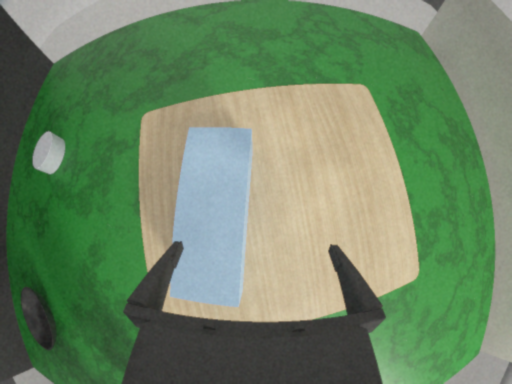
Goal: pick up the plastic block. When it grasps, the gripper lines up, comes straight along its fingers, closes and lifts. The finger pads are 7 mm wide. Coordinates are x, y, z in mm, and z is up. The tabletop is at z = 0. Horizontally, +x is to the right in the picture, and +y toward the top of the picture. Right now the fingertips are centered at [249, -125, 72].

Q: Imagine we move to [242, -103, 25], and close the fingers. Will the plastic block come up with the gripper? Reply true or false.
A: false

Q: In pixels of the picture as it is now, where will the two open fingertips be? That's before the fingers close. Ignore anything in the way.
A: [194, 216] and [301, 219]

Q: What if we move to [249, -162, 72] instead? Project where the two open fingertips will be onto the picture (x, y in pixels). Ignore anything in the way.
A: [184, 300] and [327, 303]

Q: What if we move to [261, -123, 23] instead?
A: [215, 240] and [321, 241]
